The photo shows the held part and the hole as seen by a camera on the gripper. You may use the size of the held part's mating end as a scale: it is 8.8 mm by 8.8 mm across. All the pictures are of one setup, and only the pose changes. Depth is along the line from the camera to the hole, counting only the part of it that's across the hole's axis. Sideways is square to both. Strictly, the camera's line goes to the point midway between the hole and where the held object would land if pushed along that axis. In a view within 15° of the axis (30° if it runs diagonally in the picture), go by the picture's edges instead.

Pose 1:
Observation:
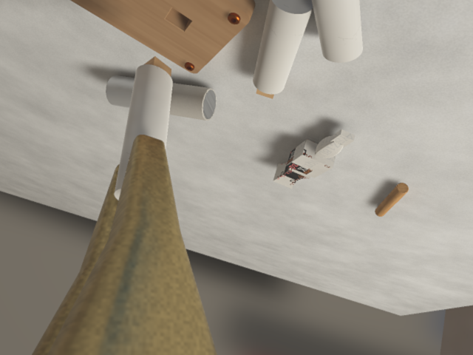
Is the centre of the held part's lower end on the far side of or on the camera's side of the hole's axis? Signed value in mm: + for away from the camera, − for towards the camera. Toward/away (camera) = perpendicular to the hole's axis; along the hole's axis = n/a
0
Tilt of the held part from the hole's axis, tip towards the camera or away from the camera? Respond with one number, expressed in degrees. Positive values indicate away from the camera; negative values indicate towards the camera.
+18
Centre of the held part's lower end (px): (156, 67)
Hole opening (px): (178, 20)
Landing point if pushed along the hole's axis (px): (178, 20)

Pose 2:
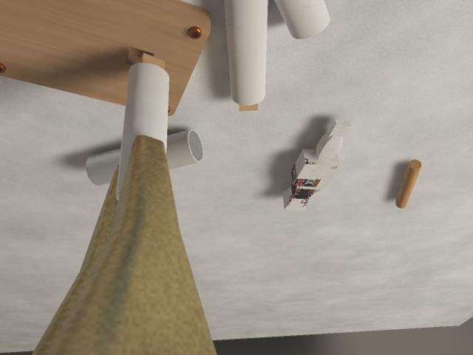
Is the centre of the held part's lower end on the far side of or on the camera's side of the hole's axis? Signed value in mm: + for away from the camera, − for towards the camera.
-4
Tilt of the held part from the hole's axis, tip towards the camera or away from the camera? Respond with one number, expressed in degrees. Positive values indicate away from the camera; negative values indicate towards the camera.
-2
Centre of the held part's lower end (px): (150, 63)
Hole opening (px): (139, 58)
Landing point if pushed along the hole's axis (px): (151, 54)

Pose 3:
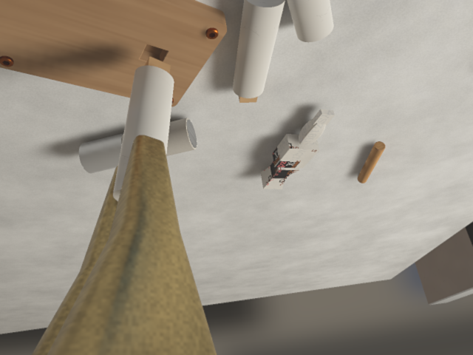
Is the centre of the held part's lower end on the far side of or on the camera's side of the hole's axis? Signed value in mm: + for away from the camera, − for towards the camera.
-4
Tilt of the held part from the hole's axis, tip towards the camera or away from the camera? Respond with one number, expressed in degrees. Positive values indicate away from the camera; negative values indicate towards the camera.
+4
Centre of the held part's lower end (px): (156, 67)
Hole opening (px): (153, 55)
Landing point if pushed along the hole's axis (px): (155, 47)
